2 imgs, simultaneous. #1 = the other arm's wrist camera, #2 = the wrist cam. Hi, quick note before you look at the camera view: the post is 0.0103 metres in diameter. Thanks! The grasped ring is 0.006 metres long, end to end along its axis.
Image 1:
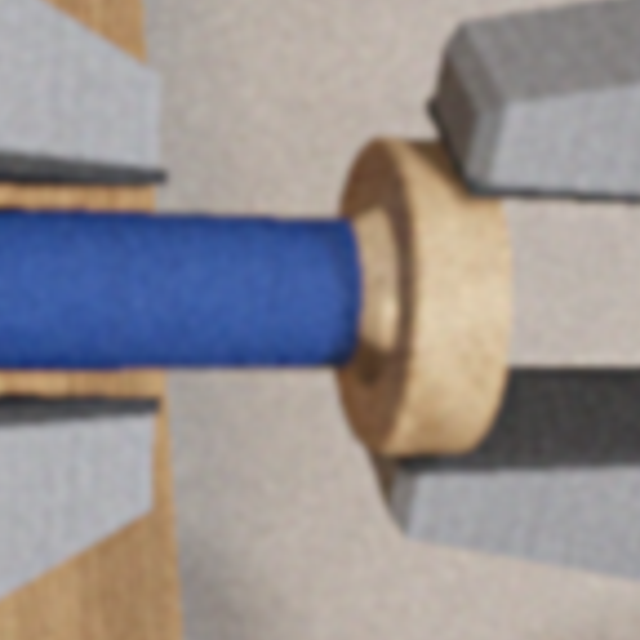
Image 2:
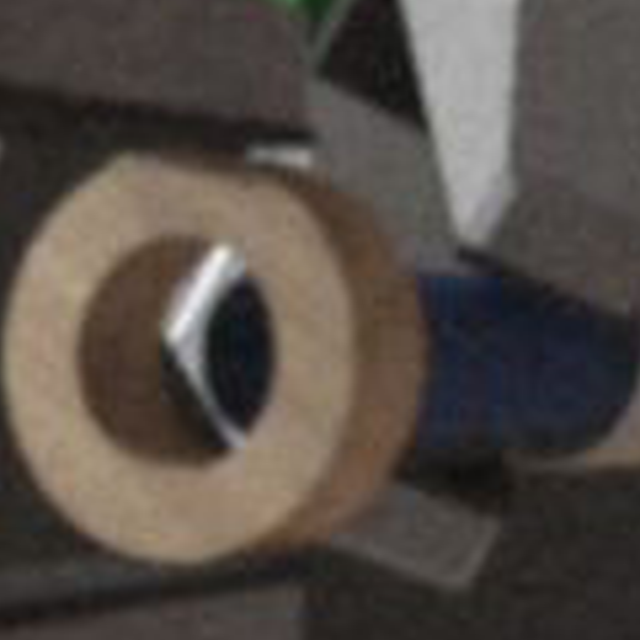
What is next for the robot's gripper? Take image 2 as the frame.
It's lined up and straight, so push it straight on.
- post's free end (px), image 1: x=342, y=293
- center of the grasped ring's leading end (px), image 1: x=368, y=294
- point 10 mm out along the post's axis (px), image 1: x=487, y=295
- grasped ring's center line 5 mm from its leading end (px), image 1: x=441, y=295
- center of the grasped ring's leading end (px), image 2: x=255, y=353
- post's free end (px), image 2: x=276, y=353
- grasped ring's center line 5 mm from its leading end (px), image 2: x=190, y=354
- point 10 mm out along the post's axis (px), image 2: x=145, y=354
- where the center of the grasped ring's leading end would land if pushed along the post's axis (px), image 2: x=276, y=353
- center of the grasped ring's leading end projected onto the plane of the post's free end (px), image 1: x=342, y=293

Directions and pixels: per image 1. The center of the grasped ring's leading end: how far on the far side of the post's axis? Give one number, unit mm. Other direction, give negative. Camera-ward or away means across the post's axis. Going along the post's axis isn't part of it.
0.0
